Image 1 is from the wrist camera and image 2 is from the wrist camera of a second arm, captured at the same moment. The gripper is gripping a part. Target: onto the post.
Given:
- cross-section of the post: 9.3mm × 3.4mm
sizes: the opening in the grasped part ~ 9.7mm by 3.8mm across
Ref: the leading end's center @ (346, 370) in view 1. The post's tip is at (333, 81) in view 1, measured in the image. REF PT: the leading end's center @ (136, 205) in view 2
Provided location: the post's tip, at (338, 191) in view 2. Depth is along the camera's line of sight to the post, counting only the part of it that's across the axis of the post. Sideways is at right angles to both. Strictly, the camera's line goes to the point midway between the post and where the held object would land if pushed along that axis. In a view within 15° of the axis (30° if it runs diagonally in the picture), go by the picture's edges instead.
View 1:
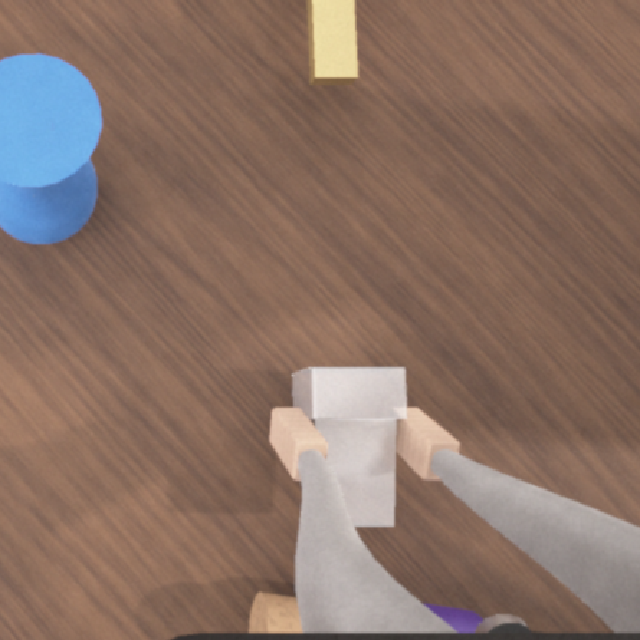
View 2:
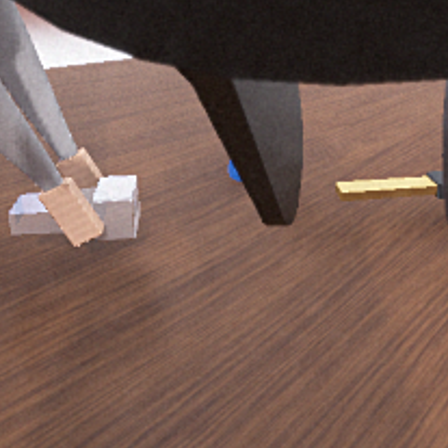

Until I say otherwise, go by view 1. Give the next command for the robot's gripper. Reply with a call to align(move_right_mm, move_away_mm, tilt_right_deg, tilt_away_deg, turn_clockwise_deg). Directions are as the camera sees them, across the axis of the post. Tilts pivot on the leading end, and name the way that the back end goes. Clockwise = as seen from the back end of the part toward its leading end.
align(0.0, 0.1, 0, 0, 0)
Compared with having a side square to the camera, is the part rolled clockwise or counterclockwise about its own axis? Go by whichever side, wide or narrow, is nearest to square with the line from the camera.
Clockwise
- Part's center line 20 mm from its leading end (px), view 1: (350, 465)
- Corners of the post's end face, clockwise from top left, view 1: (315, 77), (357, 77), (351, 84), (310, 84)
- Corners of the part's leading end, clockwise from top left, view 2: (136, 174), (140, 212), (135, 239), (132, 198)
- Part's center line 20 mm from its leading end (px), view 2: (63, 210)
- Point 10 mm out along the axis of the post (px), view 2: (310, 193)
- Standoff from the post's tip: 64.5 mm
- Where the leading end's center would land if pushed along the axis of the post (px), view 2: (338, 191)
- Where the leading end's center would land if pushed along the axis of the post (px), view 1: (333, 80)
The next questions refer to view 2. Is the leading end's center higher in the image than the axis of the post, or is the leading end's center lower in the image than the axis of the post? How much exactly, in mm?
0.1 mm higher
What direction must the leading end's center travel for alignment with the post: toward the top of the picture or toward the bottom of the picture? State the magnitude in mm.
0.1 mm down
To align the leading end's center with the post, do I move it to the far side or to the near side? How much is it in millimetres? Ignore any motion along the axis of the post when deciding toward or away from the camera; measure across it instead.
0.0 mm
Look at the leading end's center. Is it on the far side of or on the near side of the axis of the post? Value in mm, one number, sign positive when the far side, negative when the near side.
0.0
